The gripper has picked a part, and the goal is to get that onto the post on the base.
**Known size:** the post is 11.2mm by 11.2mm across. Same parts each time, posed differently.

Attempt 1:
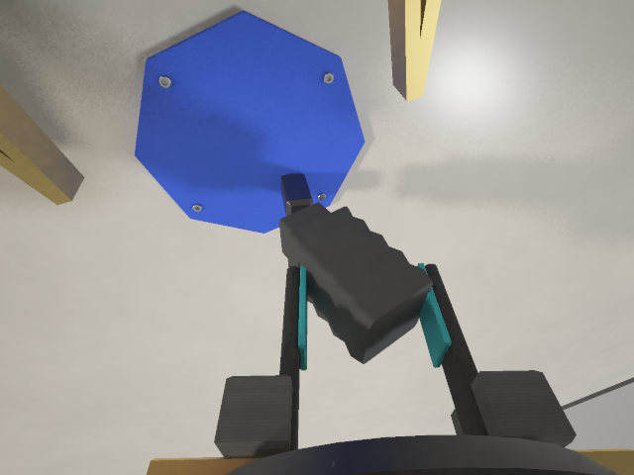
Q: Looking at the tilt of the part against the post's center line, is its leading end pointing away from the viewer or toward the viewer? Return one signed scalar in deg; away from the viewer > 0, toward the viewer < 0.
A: -6
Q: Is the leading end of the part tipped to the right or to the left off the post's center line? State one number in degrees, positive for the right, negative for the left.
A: -23
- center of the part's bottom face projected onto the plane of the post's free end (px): (296, 213)

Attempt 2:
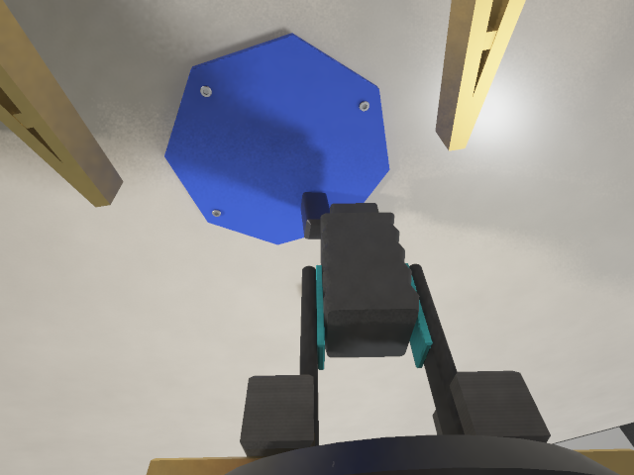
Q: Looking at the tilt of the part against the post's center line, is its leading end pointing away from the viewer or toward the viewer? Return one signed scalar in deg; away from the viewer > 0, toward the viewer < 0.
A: 2
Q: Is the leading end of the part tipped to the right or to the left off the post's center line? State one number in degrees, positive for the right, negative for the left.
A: 6
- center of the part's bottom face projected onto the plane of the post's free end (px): (351, 219)

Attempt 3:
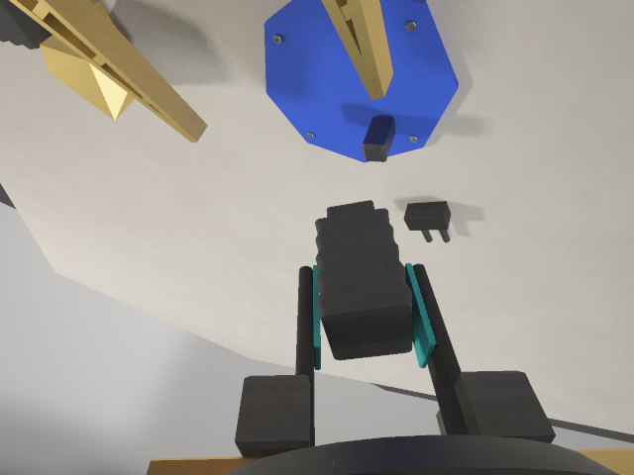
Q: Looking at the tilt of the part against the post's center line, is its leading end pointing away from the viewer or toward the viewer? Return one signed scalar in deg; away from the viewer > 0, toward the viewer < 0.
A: 22
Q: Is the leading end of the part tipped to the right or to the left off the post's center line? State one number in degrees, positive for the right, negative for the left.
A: -17
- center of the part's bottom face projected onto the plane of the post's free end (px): (377, 150)

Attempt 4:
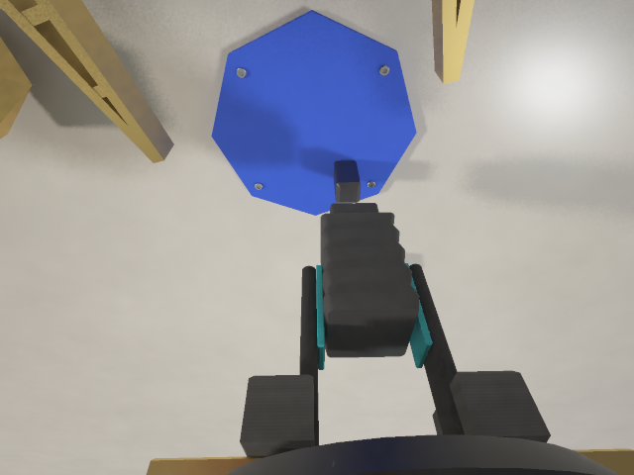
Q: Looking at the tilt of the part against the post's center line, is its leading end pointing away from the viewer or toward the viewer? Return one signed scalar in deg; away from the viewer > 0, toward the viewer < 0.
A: 0
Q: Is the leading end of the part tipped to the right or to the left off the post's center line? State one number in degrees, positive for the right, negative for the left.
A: 0
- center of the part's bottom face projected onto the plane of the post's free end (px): (348, 195)

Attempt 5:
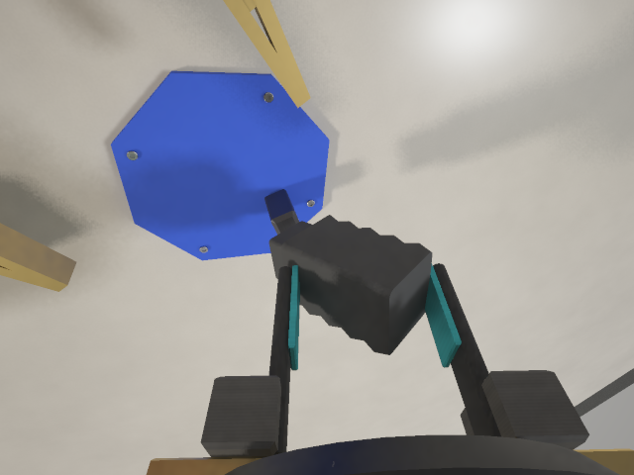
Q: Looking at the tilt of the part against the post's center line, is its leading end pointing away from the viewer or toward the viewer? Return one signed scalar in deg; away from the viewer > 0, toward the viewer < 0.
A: 2
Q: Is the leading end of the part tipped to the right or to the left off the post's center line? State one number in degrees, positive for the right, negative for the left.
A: -34
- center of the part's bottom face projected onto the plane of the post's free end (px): (282, 227)

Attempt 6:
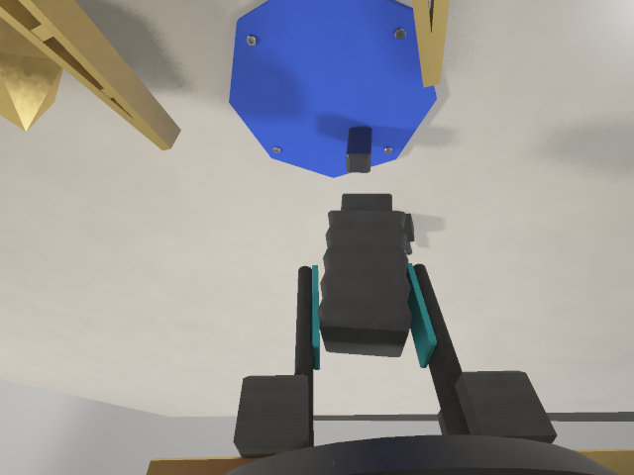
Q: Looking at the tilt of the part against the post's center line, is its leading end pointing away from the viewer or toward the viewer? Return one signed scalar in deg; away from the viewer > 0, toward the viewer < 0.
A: -1
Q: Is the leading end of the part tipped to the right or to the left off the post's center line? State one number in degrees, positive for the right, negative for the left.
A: -1
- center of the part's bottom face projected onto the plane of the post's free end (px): (368, 159)

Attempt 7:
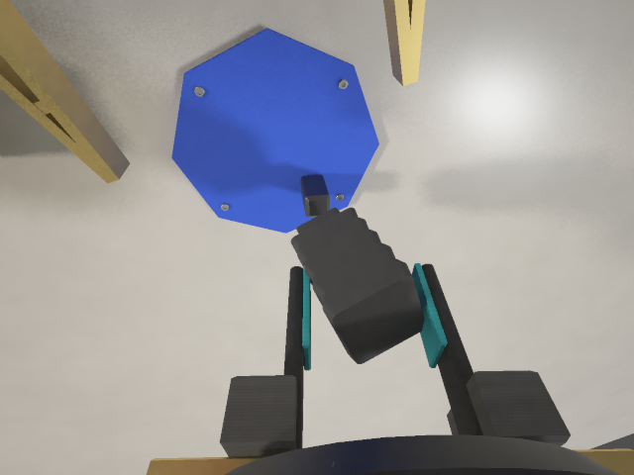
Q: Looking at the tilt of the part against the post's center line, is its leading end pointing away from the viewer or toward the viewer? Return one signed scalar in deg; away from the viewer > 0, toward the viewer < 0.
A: 4
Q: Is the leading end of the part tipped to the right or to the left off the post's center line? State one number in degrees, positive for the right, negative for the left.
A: -11
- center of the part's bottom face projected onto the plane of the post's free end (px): (318, 213)

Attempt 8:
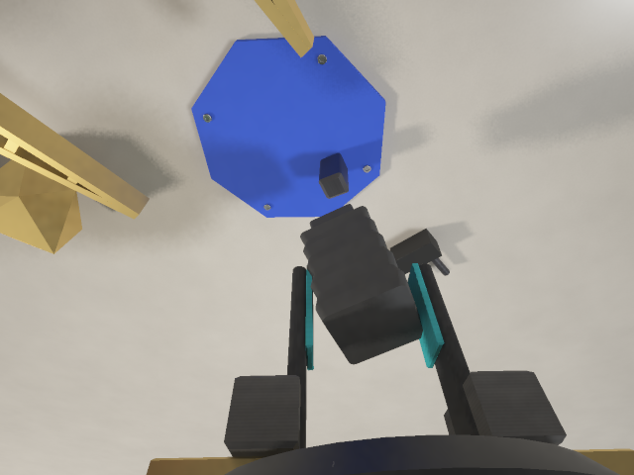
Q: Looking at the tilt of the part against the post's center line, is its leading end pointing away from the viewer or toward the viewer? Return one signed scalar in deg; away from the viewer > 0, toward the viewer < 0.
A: 5
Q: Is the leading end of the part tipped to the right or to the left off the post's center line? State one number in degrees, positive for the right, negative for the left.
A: -12
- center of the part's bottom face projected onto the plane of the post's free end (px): (337, 200)
